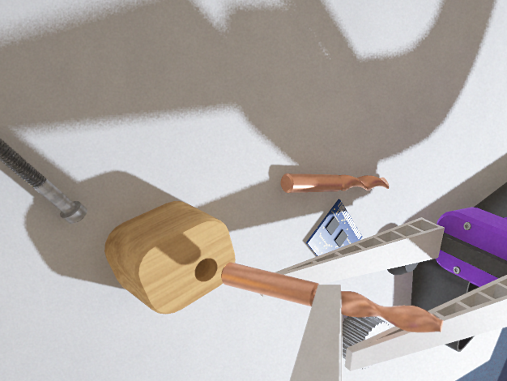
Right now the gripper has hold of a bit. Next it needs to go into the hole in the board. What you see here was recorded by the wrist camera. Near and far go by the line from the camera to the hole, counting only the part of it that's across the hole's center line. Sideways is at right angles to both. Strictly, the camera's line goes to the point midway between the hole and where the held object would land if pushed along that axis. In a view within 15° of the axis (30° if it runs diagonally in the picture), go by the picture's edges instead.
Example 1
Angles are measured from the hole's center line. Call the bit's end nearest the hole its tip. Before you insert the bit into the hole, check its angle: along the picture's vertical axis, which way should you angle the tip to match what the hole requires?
Up

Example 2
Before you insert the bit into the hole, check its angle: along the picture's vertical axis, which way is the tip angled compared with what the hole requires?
Down

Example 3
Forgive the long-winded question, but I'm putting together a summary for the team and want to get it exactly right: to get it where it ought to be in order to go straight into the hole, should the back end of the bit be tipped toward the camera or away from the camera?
Toward

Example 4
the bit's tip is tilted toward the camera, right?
yes

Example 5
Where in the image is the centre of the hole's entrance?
[206, 270]

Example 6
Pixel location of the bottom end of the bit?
[226, 273]

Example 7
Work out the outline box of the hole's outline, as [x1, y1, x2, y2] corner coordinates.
[194, 258, 217, 281]

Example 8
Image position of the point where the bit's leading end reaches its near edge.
[222, 269]

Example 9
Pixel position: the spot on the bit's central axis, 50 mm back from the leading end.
[343, 302]

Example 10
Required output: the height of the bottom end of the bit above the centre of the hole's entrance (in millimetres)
10 mm

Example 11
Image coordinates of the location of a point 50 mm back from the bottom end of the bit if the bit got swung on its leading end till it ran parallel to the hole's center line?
[315, 327]

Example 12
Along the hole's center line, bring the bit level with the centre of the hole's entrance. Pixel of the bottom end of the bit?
[211, 263]
